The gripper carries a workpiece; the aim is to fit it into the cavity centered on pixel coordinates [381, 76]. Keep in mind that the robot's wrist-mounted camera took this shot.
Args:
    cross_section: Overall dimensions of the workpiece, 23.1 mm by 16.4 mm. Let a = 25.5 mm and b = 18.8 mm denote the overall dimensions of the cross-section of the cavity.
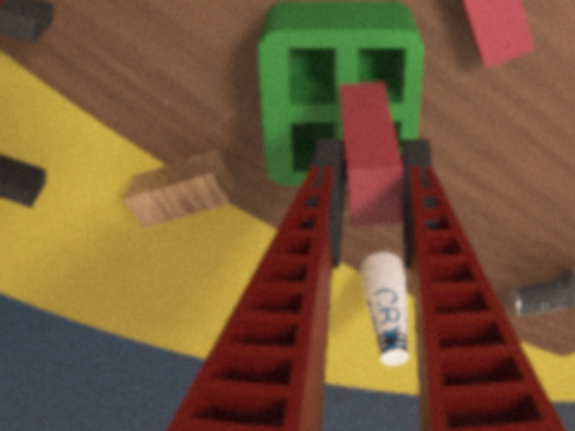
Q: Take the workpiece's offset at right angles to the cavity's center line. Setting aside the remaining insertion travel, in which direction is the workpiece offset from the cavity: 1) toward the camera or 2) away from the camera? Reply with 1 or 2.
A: 2
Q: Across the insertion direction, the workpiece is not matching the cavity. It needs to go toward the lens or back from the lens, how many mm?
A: Toward the lens, 6.6 mm.
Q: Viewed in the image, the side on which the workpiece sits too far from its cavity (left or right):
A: Left
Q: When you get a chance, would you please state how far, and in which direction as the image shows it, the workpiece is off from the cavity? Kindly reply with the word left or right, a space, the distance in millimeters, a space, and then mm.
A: left 9.4 mm
